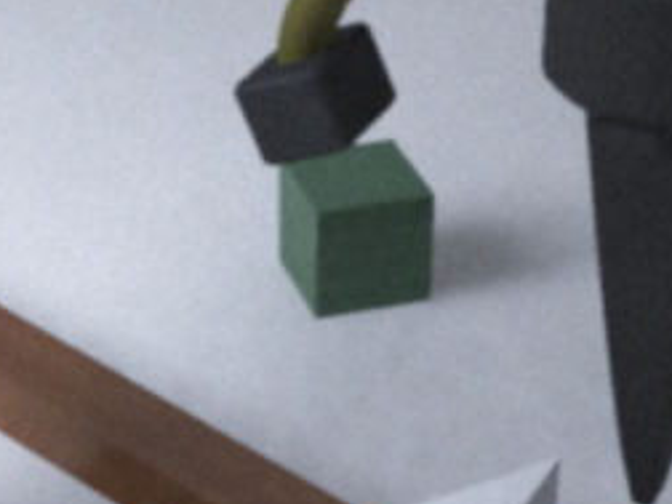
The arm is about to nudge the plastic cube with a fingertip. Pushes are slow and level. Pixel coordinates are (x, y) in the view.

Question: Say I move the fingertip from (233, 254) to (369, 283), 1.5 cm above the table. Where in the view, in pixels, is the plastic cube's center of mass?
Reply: (354, 227)

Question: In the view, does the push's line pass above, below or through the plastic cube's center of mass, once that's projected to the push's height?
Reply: Below it

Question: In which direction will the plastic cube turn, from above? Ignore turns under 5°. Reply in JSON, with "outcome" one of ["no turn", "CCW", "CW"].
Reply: {"outcome": "CCW"}
